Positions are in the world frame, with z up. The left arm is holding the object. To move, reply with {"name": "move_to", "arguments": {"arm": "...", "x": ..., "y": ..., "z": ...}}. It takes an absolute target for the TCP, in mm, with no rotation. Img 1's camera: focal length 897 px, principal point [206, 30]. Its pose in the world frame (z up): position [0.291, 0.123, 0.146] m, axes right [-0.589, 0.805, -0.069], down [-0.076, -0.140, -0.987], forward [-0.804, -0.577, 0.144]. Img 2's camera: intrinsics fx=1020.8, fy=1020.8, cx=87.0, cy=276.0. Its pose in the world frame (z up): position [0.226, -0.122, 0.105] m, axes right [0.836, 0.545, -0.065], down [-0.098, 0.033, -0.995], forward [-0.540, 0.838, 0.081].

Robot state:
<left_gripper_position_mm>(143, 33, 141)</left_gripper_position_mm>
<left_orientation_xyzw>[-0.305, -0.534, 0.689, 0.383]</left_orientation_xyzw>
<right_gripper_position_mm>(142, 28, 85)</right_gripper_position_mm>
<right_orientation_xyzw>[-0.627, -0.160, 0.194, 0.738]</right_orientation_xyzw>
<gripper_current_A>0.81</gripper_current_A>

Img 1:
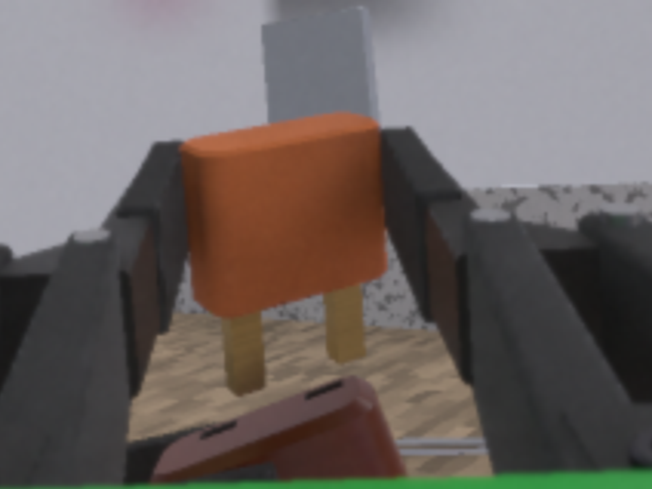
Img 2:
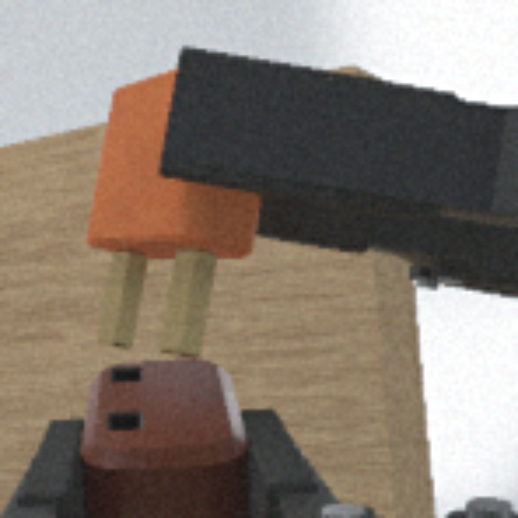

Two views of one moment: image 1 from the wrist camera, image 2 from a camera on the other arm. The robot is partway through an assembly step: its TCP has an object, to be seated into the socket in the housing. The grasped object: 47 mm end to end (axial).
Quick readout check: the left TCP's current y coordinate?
33 mm
